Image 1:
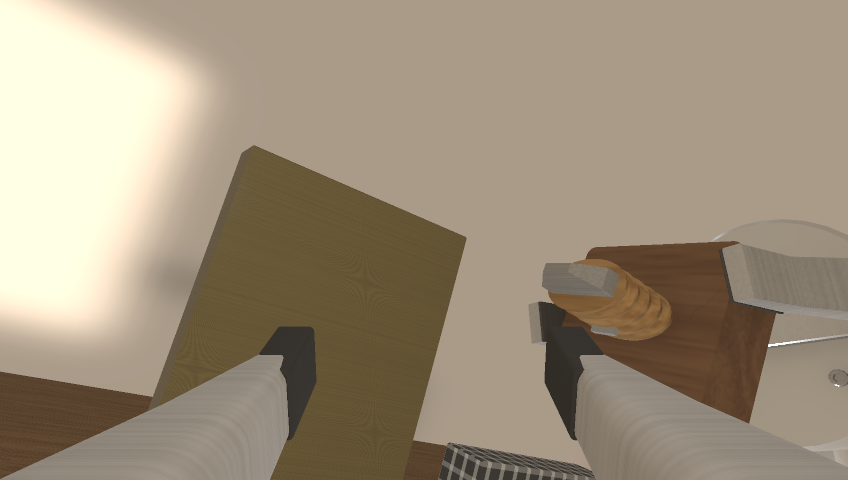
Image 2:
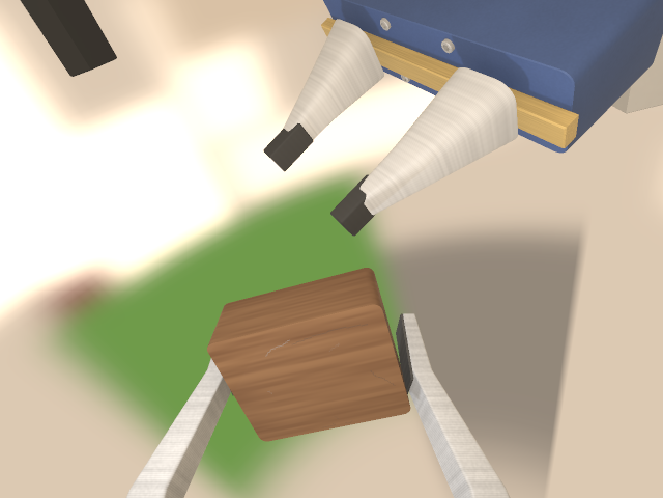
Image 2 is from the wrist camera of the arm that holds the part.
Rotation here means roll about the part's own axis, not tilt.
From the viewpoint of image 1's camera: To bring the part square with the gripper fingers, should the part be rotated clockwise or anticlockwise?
Anticlockwise

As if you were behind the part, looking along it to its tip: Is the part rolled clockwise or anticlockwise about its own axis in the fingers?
Anticlockwise

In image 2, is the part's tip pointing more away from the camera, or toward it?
Away

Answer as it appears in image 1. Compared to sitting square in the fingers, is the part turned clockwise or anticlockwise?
Clockwise

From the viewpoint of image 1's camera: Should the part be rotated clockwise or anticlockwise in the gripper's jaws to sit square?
Anticlockwise
